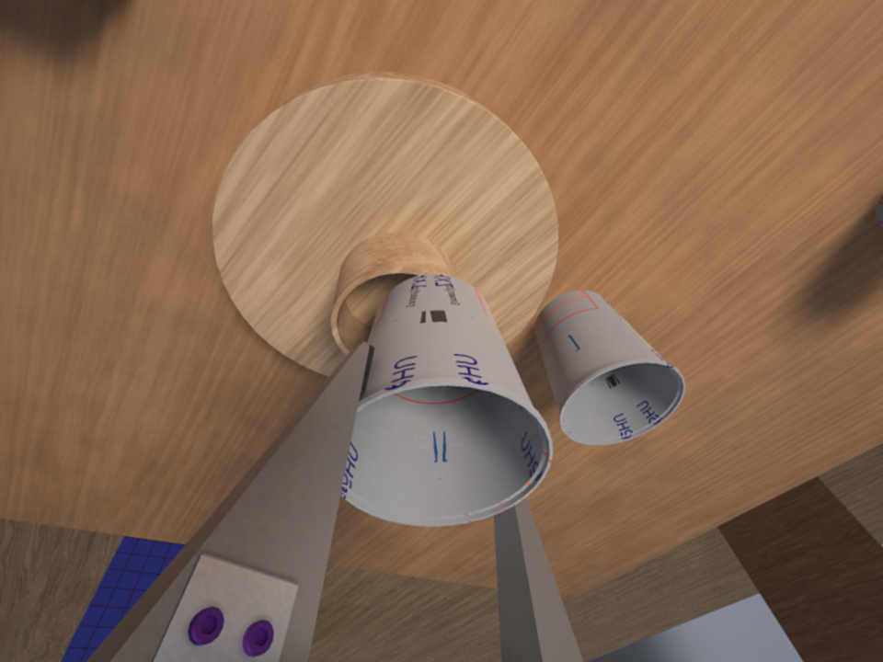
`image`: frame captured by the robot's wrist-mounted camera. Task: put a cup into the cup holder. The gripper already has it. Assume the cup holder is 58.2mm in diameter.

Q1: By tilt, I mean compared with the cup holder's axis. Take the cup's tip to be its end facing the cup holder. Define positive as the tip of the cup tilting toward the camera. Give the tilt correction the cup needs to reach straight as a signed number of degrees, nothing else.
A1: 4
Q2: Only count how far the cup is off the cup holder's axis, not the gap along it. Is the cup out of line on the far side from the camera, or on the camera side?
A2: On the camera side, 2 mm.
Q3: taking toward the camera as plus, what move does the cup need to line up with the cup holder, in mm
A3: -2 mm
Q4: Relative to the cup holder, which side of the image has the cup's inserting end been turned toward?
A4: Right
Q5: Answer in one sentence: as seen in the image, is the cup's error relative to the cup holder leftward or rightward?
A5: Its error is rightward.
